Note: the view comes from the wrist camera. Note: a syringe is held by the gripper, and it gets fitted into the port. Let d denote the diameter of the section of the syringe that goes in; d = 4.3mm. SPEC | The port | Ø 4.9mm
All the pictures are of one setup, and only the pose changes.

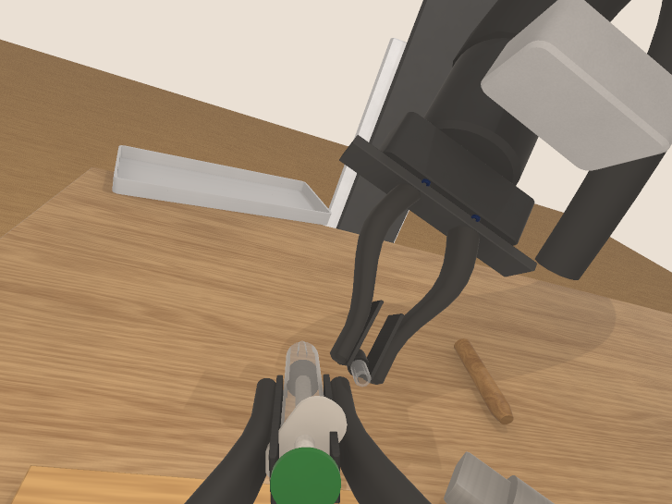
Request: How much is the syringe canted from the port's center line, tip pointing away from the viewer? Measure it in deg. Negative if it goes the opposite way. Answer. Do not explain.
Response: 1
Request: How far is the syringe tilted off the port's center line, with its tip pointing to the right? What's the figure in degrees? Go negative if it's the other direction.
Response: -1
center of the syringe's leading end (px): (302, 344)
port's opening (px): (362, 379)

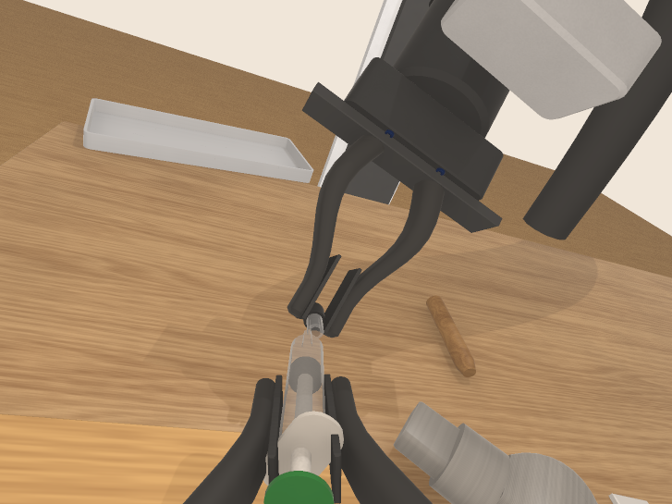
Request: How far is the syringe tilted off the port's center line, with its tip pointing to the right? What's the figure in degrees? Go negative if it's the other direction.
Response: 2
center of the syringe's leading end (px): (307, 333)
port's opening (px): (315, 331)

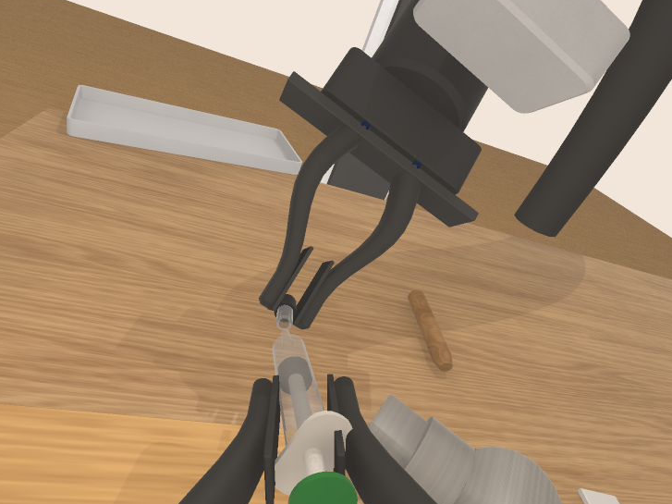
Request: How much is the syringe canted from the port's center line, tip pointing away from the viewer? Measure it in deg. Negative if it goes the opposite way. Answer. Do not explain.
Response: 1
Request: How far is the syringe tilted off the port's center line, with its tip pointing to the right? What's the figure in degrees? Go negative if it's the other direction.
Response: -8
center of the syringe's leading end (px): (285, 332)
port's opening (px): (284, 323)

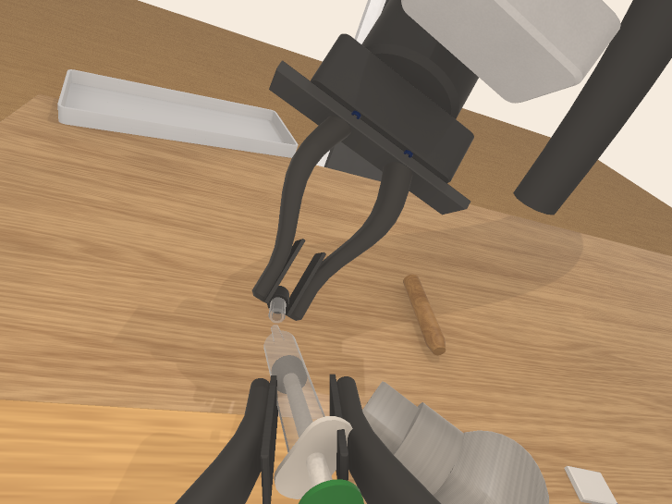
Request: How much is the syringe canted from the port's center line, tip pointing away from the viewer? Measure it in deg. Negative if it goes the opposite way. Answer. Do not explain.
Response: 2
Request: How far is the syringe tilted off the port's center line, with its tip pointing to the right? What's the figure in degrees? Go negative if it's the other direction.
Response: -11
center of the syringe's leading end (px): (274, 327)
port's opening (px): (276, 316)

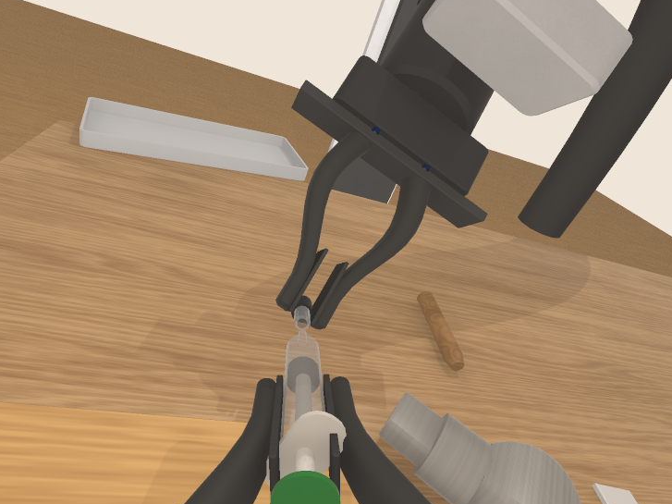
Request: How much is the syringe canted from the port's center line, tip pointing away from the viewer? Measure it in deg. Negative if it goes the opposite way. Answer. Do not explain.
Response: 0
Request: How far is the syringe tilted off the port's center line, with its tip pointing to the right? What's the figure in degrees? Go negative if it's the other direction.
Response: 0
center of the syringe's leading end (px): (302, 333)
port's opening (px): (302, 323)

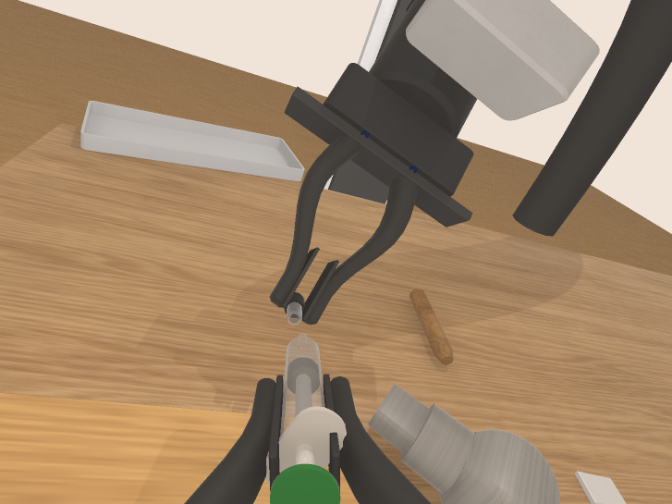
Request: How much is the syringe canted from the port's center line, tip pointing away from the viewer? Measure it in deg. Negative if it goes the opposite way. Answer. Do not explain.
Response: 2
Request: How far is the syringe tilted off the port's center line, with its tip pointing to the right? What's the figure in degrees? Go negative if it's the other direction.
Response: 0
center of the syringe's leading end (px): (302, 336)
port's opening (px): (294, 318)

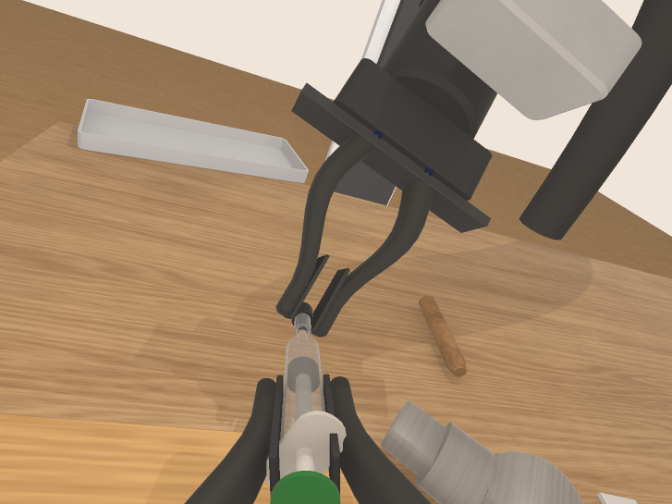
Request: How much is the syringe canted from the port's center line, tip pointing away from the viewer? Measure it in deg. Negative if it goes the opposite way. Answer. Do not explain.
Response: 0
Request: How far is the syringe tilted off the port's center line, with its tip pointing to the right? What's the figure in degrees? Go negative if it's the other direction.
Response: 0
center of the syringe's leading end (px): (302, 333)
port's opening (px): (302, 331)
